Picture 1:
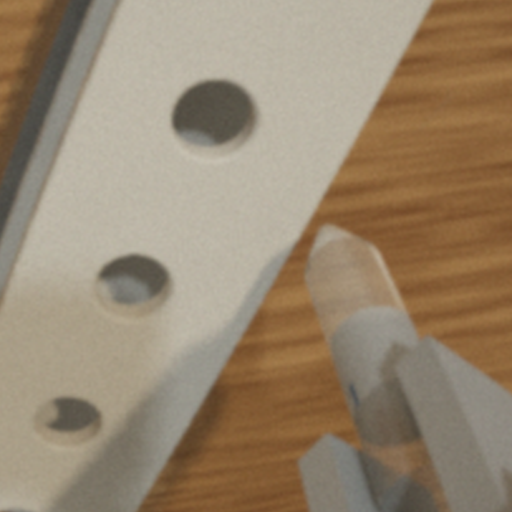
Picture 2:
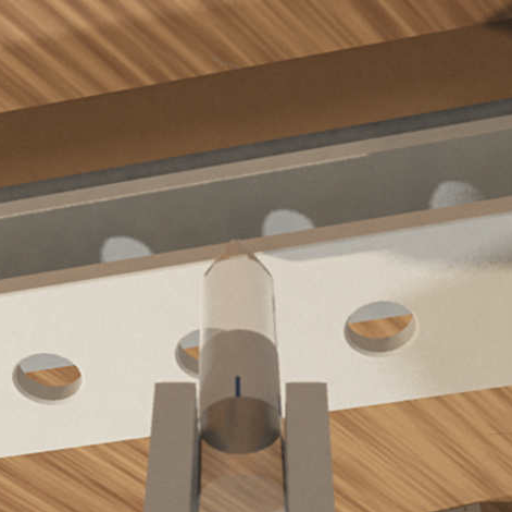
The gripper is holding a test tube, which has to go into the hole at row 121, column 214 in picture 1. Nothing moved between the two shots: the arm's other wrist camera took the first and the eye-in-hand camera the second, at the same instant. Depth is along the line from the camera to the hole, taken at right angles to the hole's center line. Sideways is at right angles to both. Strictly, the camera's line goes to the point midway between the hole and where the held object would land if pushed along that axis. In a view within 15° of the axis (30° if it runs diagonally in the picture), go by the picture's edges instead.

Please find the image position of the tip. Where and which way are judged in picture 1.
x=327, y=232
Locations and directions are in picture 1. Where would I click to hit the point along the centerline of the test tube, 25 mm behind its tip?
x=368, y=330
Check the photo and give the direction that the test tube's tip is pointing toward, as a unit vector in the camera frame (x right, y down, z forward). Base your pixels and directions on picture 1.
[-0.02, -0.68, 0.74]
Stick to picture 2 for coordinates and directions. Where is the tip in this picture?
x=236, y=246
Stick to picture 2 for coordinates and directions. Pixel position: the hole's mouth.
x=211, y=355
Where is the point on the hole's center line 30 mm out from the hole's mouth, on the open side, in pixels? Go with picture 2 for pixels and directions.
x=206, y=480
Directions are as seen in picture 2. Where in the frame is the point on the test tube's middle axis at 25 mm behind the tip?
x=238, y=347
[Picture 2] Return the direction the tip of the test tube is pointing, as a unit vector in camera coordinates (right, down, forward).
[-0.03, -0.67, 0.74]
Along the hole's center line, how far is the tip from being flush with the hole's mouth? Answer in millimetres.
1 mm
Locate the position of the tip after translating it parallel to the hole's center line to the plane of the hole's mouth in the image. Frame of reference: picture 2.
x=236, y=242
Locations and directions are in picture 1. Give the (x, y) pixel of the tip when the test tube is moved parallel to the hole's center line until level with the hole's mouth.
x=325, y=229
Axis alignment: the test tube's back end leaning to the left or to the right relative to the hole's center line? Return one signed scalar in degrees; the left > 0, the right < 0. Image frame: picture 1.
+1
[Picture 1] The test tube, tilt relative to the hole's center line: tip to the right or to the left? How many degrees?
1° right
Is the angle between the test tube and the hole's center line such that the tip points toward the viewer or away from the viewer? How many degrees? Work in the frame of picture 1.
1° toward
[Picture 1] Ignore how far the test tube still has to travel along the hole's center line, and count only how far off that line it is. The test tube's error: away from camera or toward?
Away from the camera.
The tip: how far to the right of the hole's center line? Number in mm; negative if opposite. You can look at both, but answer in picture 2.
+4
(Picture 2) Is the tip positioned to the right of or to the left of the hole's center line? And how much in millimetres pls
4 mm right
